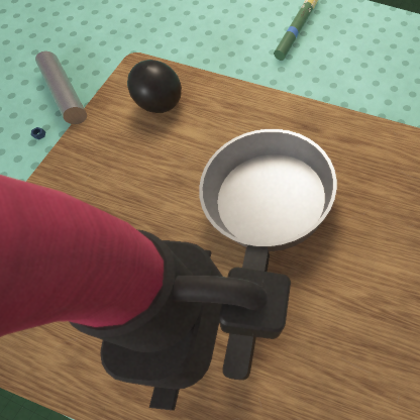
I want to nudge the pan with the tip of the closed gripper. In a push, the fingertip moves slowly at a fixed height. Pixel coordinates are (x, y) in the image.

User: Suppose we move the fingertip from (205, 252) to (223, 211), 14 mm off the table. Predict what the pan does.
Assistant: It slides, and turns clockwise by about 20° (seen from above).
